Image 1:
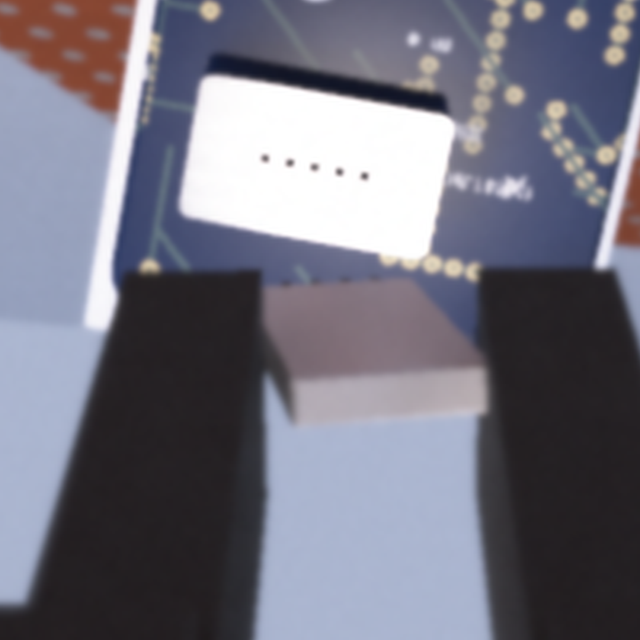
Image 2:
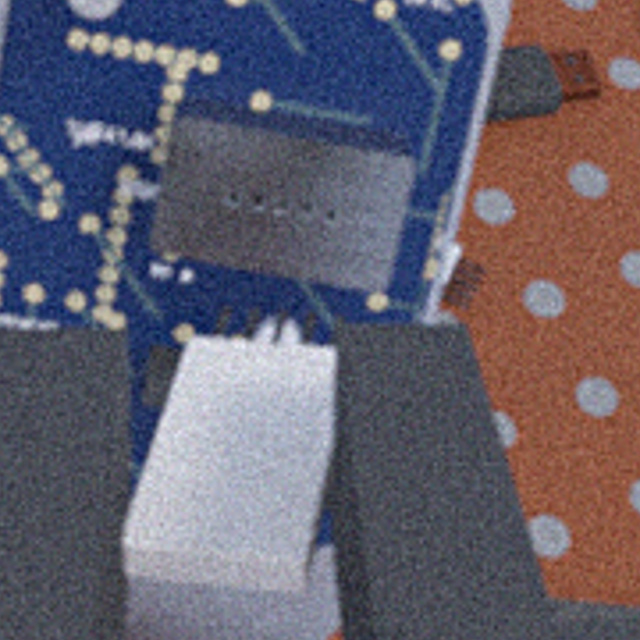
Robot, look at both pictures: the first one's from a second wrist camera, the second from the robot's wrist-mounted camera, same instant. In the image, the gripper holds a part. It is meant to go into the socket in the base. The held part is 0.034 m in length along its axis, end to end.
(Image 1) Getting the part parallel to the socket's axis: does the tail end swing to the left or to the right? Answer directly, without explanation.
left
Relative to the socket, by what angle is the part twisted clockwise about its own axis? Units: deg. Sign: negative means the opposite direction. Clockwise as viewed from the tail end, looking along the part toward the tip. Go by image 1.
-11
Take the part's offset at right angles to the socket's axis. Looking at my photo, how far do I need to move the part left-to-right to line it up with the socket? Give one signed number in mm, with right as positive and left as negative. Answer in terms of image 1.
-0.7 mm
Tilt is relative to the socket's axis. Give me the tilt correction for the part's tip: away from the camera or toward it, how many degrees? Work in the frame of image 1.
Toward the camera, 12°
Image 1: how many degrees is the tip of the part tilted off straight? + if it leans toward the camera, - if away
-12°
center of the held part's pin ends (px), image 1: (315,284)
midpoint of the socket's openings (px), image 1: (314,167)
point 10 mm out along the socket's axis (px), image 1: (312,204)
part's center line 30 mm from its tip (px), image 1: (380,378)
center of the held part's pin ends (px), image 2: (283,313)
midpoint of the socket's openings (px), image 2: (282,206)
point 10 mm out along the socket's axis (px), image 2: (285,241)
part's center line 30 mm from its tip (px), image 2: (222,532)
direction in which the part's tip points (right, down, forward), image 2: [0.18, -0.43, 0.88]
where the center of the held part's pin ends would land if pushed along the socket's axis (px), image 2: (275,205)
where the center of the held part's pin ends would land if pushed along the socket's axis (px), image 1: (322,168)
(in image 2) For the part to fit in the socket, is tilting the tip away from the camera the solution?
Yes
